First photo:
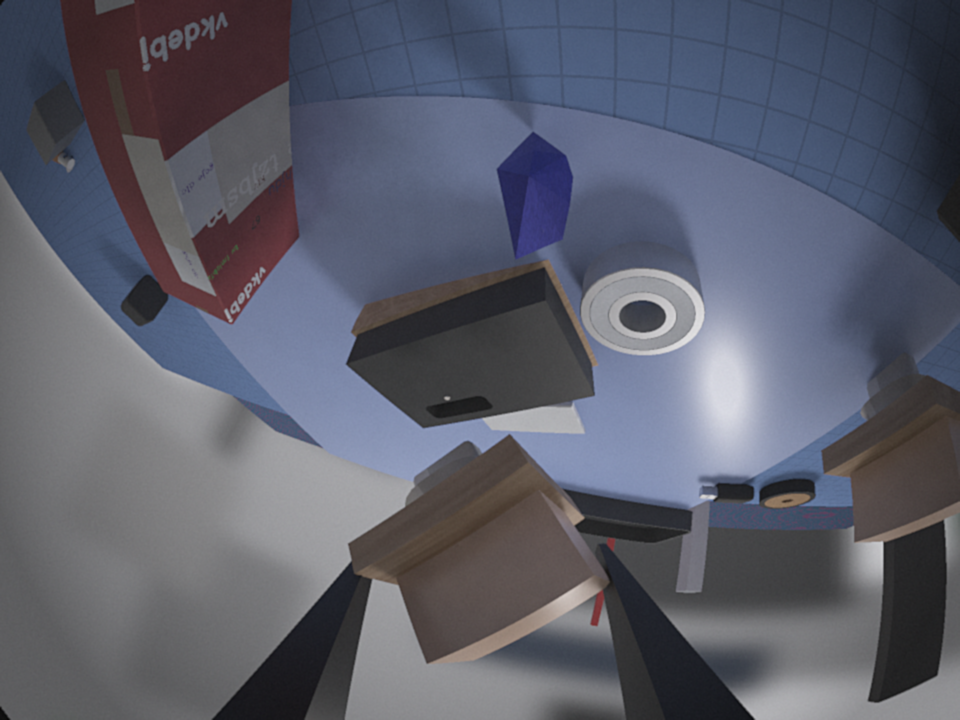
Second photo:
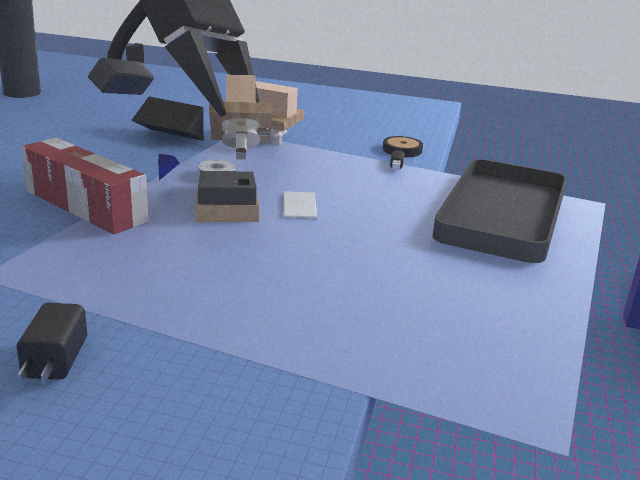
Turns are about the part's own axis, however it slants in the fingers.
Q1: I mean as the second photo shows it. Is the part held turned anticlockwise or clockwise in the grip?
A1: clockwise
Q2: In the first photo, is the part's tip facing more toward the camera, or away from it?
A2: away
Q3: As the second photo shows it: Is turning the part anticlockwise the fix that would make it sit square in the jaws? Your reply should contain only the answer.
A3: yes
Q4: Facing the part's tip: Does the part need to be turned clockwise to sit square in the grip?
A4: no
